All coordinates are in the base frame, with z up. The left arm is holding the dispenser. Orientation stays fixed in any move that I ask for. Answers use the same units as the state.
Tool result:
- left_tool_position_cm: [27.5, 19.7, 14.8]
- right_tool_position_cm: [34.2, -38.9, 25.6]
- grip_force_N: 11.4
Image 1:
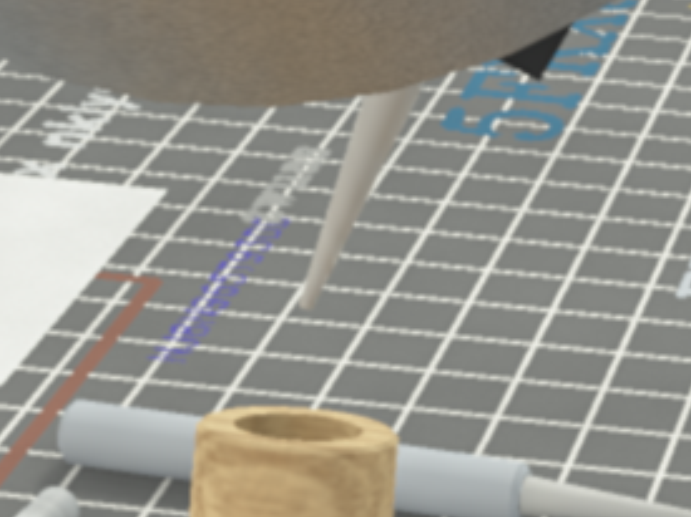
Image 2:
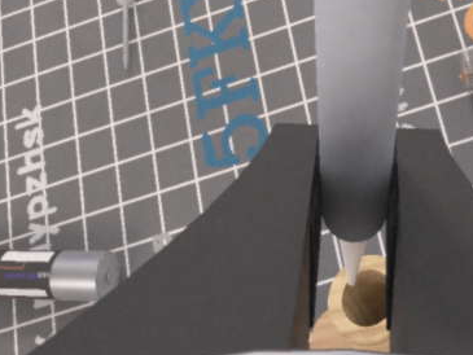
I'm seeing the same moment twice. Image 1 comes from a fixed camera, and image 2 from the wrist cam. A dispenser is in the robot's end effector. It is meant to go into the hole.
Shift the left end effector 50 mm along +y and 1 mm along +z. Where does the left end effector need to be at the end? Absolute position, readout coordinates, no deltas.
[27.5, 24.7, 14.9]

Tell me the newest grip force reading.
11.4 N
